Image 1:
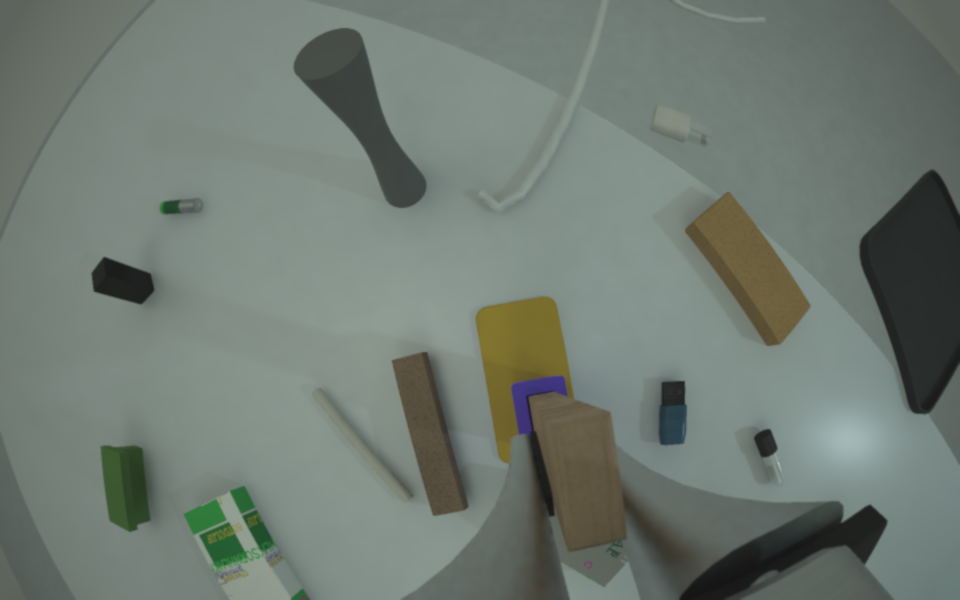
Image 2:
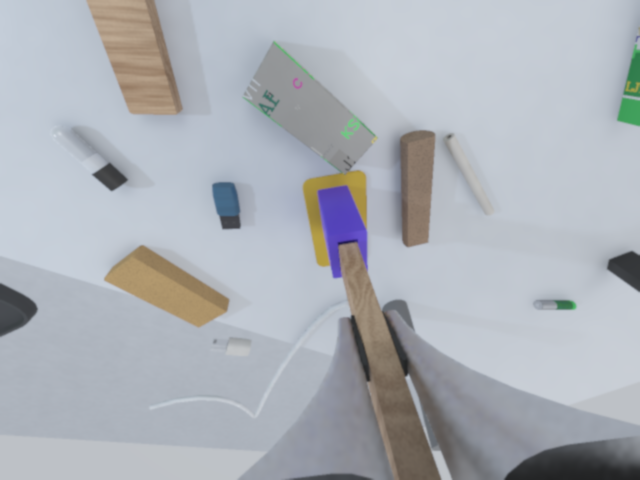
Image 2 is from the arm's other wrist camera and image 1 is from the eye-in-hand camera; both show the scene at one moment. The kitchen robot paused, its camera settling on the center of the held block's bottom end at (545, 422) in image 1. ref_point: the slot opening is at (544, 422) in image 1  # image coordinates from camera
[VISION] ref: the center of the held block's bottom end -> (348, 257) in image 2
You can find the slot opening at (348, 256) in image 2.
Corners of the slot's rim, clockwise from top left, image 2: (337, 242), (357, 238), (359, 268), (340, 271)
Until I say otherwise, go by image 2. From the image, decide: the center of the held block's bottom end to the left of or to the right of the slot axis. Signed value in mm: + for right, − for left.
-0.4
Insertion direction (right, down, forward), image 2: [-0.10, -0.61, 0.79]
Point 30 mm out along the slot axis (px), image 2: (362, 303)
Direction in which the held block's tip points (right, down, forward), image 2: [-0.10, -0.61, 0.79]
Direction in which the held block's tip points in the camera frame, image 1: [0.10, 0.18, 0.98]
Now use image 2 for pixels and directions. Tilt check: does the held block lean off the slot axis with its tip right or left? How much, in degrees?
0°
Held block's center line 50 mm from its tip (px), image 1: (561, 445)
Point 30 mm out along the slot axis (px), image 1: (552, 433)
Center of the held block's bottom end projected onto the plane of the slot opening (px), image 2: (348, 256)
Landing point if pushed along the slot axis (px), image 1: (545, 421)
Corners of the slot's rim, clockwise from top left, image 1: (525, 395), (553, 390), (562, 448), (535, 453)
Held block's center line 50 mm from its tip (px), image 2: (375, 350)
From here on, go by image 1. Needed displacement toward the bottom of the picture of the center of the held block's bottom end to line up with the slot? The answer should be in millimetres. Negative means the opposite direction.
0.1
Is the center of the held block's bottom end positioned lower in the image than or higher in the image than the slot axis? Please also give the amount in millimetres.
Higher, 0.1 mm
